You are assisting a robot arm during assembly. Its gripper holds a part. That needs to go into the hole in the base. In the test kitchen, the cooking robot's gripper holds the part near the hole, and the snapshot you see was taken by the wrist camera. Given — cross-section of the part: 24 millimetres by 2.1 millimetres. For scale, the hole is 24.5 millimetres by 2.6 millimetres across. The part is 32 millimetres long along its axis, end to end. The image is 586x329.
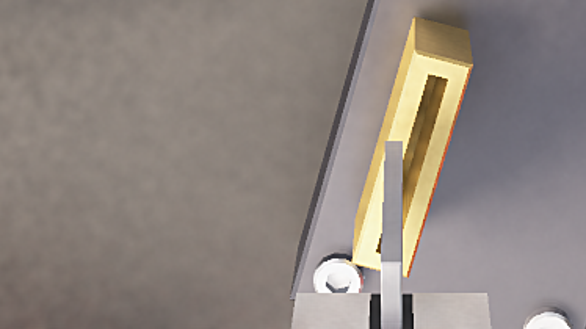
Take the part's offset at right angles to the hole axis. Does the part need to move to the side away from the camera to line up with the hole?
No
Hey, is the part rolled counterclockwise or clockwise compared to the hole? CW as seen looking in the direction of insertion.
counterclockwise
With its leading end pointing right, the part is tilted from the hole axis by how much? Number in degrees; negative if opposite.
0
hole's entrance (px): (411, 167)
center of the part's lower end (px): (394, 233)
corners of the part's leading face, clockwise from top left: (385, 140), (402, 140), (402, 323), (385, 323)
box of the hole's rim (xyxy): [375, 73, 448, 257]
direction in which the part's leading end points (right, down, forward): [0.00, -0.23, 0.97]
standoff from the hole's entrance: 4.7 mm
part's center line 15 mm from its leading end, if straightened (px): (392, 292)
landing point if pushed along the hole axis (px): (394, 217)
